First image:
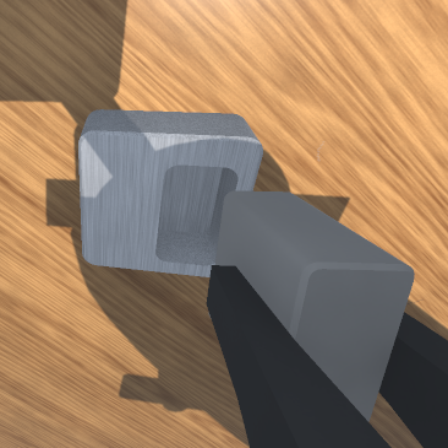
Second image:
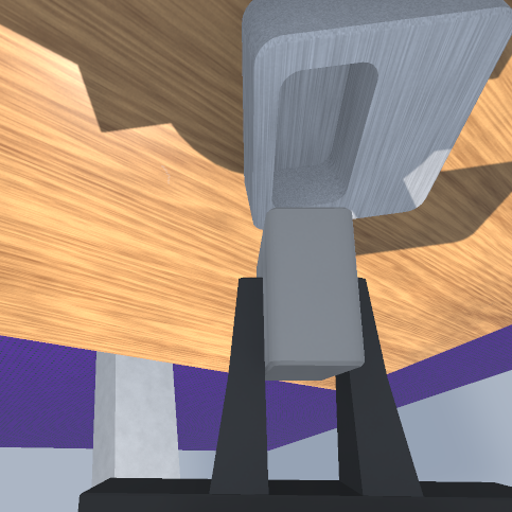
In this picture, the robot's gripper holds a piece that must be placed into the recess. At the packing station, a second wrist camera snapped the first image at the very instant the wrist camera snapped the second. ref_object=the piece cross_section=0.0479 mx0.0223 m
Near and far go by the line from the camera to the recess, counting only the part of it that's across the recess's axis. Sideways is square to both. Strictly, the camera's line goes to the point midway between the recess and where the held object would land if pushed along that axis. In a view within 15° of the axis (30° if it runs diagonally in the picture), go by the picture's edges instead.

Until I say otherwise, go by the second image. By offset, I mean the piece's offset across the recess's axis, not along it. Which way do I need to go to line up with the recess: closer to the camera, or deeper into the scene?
Closer to the camera.

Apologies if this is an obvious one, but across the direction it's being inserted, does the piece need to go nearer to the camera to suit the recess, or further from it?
nearer

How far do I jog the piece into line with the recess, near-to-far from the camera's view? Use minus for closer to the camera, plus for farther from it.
-5.4 mm

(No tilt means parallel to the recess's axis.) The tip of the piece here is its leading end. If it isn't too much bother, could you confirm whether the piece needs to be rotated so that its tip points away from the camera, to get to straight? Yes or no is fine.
Yes

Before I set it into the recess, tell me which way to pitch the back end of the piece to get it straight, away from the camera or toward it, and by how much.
Toward the camera by 11°

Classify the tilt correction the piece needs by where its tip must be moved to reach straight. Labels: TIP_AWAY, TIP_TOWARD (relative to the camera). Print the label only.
TIP_AWAY

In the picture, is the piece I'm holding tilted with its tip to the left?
No

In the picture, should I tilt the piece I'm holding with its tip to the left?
Yes

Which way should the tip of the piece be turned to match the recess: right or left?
Left

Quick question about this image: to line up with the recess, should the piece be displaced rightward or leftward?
It should be displaced rightward.

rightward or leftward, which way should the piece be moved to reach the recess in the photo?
rightward

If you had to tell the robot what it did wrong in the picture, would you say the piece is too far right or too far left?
I'd say it's too far left.
